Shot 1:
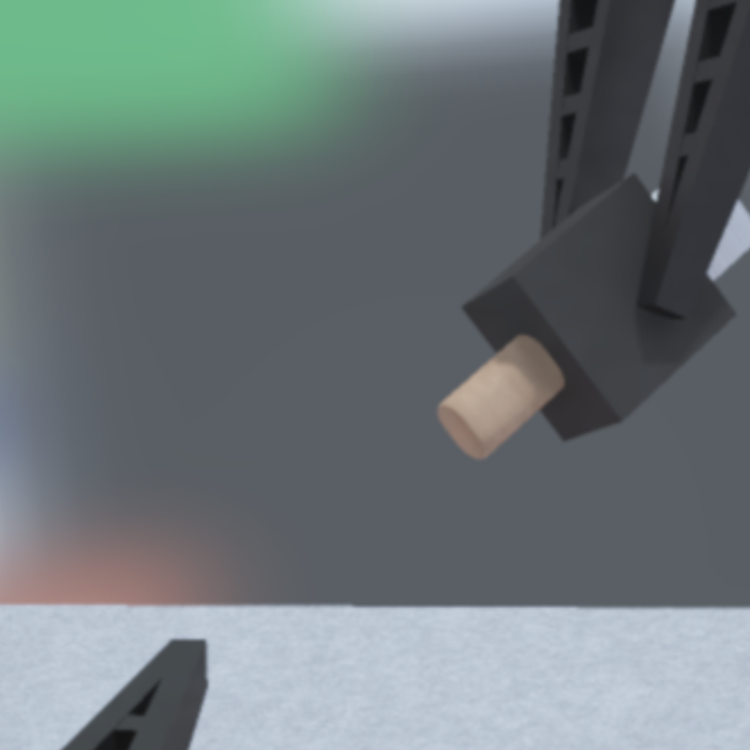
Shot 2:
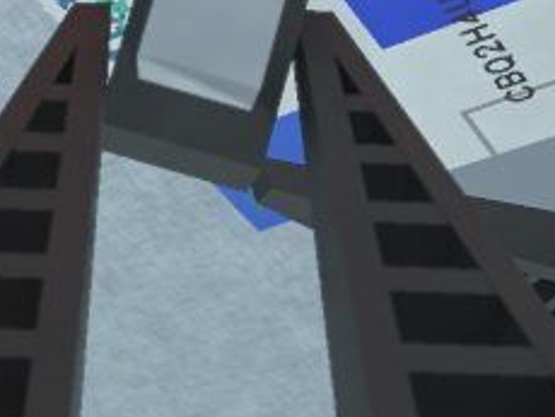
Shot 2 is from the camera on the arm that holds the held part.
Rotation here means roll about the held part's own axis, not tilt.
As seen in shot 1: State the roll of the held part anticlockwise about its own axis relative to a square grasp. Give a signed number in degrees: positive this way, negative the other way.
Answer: 14

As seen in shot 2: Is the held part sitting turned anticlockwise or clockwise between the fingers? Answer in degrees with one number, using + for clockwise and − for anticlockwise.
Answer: 14

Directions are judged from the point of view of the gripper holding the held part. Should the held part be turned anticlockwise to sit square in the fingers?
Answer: Yes

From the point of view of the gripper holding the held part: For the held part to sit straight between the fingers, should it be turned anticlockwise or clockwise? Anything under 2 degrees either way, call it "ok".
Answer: Anticlockwise
